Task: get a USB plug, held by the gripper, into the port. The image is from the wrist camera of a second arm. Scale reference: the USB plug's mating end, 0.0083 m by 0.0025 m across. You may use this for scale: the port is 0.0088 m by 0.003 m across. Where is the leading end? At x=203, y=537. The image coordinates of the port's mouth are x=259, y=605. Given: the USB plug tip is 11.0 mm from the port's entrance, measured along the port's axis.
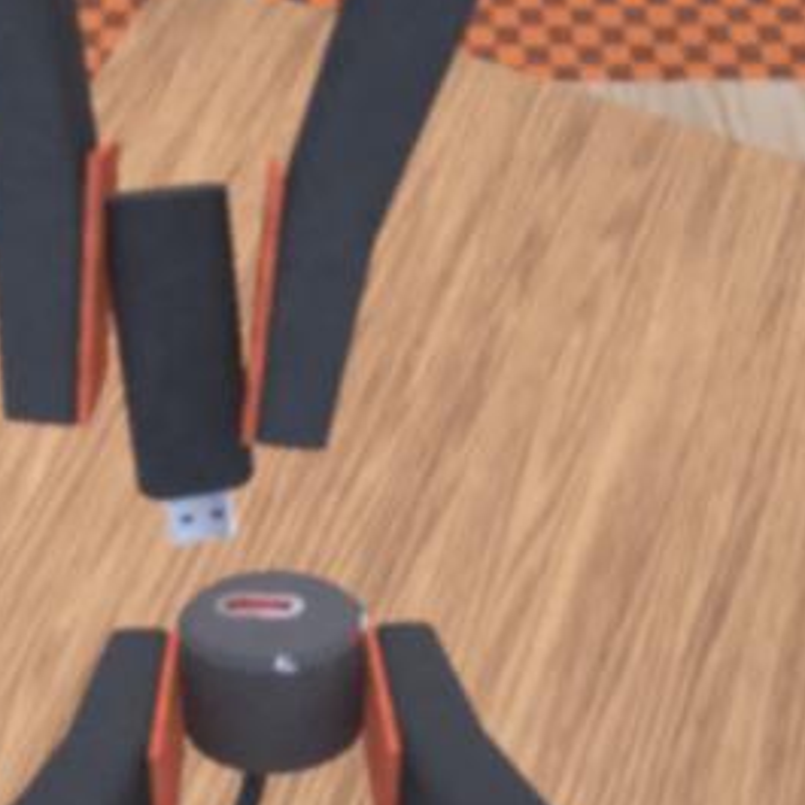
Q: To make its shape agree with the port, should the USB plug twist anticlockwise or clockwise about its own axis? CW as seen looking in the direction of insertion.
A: Clockwise
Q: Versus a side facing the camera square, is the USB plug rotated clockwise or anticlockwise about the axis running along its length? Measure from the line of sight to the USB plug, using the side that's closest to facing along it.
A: Anticlockwise
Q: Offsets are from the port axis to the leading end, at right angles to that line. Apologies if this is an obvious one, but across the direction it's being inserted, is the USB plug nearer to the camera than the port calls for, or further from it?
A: nearer
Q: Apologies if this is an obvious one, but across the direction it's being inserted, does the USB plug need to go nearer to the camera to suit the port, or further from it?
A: further
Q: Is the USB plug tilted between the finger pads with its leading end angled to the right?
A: Yes
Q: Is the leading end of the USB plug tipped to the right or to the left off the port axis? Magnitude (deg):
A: Right, 3°
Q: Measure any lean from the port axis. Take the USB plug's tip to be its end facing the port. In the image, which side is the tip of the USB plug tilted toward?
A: Right
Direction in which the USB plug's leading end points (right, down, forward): [0.08, 0.91, 0.40]
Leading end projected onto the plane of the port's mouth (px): x=207, y=617
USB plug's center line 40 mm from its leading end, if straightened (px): x=183, y=192
